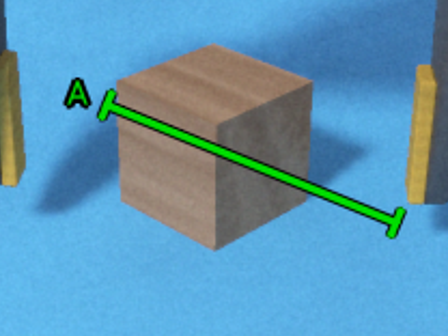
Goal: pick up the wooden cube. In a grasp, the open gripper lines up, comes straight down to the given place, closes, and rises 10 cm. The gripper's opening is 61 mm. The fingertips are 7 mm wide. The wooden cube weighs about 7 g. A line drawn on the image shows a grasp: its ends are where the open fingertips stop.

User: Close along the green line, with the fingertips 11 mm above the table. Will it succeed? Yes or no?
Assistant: Yes
